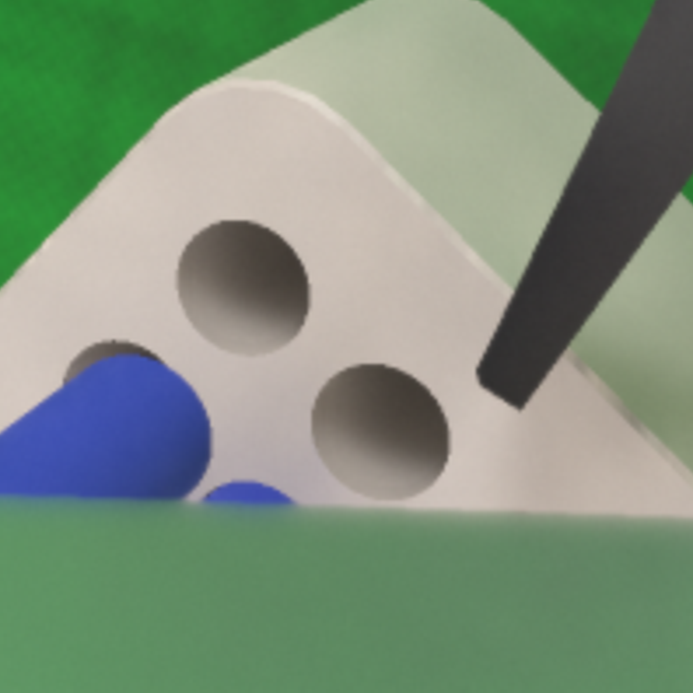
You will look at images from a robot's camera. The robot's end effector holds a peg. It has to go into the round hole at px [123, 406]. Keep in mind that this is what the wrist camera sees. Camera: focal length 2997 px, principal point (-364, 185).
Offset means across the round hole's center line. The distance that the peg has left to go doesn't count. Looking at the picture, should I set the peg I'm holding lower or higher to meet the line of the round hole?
lower
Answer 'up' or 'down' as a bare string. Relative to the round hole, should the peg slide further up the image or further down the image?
down
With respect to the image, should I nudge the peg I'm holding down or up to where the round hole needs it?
down
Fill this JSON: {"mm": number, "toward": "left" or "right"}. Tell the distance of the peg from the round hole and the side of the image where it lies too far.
{"mm": 16.4, "toward": "right"}
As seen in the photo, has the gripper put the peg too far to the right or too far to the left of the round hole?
It has put it too far to the right.
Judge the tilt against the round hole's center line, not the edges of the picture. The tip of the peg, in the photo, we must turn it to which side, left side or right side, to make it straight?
right
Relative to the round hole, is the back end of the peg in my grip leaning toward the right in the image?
Yes
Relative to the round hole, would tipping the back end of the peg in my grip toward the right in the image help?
No
